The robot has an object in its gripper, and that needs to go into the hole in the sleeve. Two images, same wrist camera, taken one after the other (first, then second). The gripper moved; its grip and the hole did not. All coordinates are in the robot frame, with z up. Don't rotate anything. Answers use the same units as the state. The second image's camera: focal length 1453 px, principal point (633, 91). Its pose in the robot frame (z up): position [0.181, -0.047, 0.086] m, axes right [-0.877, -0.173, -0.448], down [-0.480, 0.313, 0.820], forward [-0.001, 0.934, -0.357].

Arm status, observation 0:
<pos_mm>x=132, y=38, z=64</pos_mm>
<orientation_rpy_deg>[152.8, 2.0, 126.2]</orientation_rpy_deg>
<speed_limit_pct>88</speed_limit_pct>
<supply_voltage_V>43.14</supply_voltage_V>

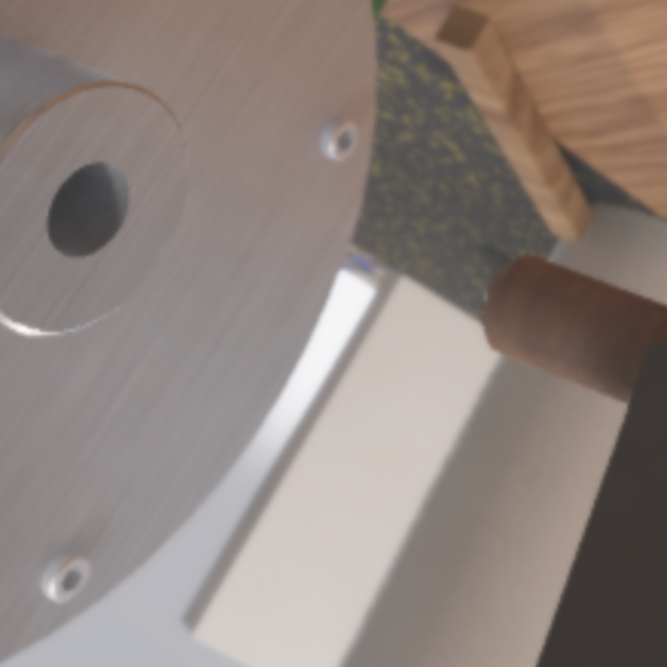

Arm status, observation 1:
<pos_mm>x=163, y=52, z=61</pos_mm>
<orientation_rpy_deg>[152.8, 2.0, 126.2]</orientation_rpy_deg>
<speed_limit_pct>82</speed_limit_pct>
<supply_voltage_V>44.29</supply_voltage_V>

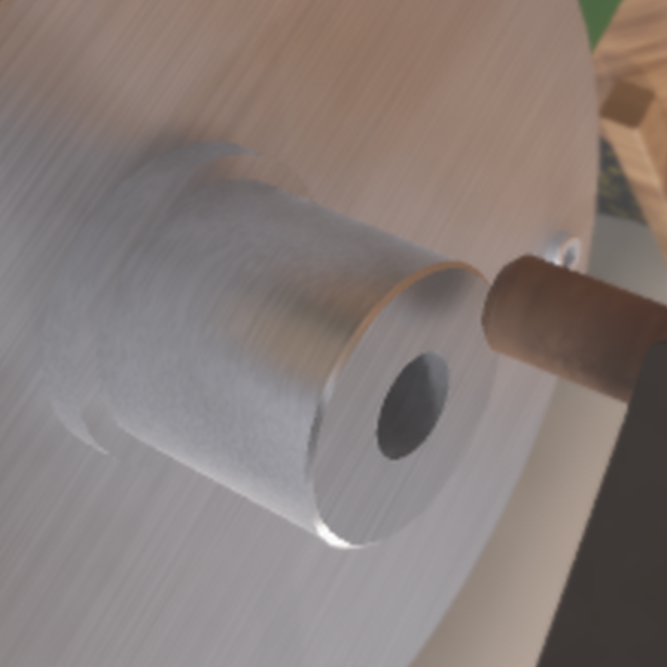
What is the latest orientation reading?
[152.8, 2.0, 126.2]
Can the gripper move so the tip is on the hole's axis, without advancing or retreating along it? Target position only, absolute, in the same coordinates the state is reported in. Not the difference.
x=163, y=53, z=70
